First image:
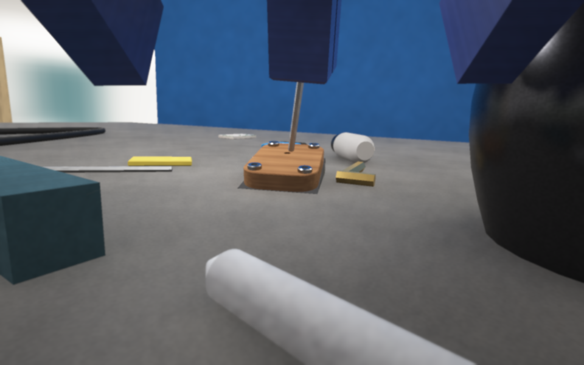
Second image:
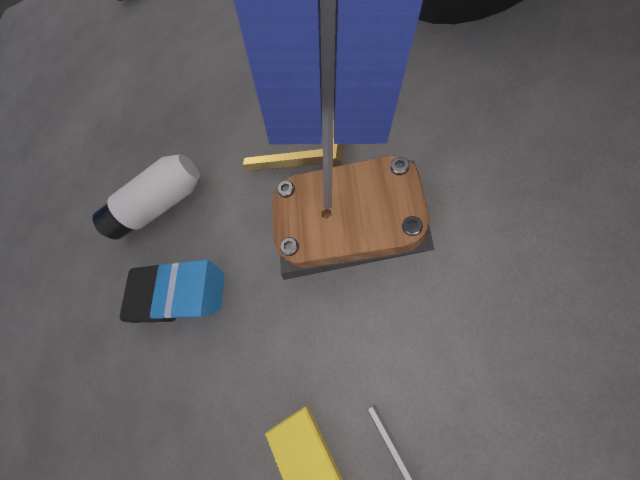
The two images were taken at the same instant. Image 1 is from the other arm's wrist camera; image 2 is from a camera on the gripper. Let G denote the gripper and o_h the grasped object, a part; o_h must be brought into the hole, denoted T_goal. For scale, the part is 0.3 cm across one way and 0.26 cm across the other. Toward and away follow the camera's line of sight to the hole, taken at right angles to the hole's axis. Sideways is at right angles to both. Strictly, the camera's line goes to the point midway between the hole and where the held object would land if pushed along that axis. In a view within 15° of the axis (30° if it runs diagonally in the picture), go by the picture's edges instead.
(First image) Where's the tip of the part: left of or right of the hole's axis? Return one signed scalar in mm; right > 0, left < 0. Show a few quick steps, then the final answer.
Tip at [290, 150], hole at [287, 153]
Gap along the axis ≈ 1.7 mm
Pushed straight in, it lands at [290, 153]
Its miss has a component of 3.4 px right
Scale that way ≈ 2.06 px/mm
Offset = 3.4 / 2.06 = 1.7 mm
Answer: 1.7
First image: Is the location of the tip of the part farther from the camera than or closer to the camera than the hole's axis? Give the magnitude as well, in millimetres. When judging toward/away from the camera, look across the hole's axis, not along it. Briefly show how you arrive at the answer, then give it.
The first image: tip at [290, 150], hole at [287, 153]
The second image: tip at [327, 205], hole at [326, 213]
Let g be the gap along the axis, d the offset away from the first image's camera, and s the offset to the right in the first image
s ≈ 1.7 mm
In the first image it looks 1.2 mm out along the axis: 0.96 g + 0.27 d = 1.2
In the second image it looks 1.6 mm across the axis (right is positive): -0.99 d + 0.16 s = 1.6
Solving: g = 1.6 mm, d = -1.3 mm
Answer: 1.3 mm closer
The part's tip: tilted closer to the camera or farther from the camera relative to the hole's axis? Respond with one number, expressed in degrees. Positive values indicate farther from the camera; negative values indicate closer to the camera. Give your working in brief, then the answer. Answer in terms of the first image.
If it were straight, the part would be seen about 75° from end-on
It's seen about 61° from end-on
Its back end leans 75 - 61 = 14° closer to the camera, so its tip points farther from the camera
Answer: 14
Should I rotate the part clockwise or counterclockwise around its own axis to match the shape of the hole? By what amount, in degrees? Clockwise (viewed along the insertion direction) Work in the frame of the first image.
Can't tell exactly from this view: somewhere between 7° clockwise and 21° counterclockwise. I'd look again from closer, or from another side.
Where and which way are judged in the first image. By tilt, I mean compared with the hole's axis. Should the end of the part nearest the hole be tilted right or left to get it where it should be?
right
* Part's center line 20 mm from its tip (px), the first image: [296, 111]
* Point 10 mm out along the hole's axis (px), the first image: [287, 132]
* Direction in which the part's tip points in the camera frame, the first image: [-0.12, 0.82, 0.56]
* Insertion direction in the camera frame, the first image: [-0.01, 0.93, 0.36]
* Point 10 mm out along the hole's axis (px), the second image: [319, 199]
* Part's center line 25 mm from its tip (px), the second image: [327, 149]
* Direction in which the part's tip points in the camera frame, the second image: [0.02, 0.49, 0.87]
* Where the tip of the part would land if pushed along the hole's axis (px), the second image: [328, 207]
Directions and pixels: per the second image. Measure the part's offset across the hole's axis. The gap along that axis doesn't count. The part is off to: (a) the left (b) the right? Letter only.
b
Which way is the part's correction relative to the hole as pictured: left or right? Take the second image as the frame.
Left
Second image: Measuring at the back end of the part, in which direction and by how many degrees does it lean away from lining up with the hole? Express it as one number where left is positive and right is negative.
-15°
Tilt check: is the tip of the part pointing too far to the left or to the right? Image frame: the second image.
left
